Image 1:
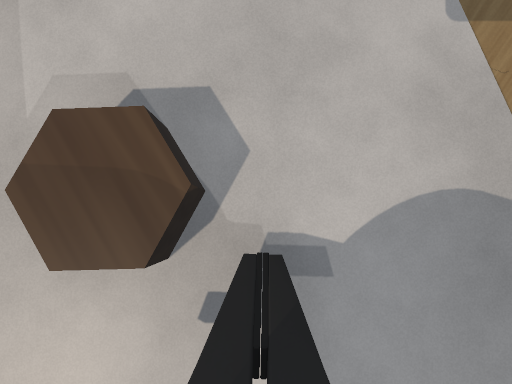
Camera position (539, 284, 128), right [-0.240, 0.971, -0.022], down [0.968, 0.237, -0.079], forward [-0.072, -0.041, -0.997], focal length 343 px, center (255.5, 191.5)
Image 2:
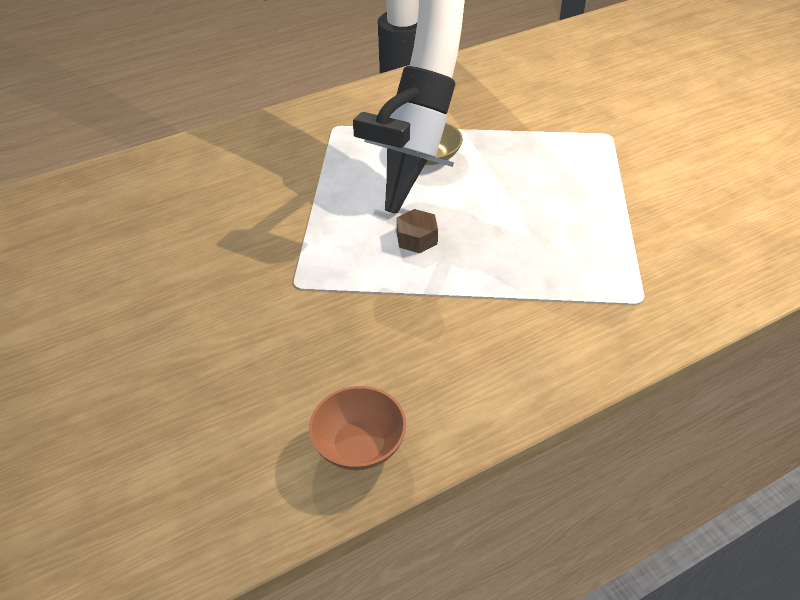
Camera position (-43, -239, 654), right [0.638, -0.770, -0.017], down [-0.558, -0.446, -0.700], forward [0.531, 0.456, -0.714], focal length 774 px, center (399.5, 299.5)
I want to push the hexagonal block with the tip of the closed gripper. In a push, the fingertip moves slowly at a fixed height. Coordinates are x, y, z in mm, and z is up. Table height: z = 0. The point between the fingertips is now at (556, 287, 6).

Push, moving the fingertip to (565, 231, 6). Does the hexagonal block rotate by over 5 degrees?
Yes.
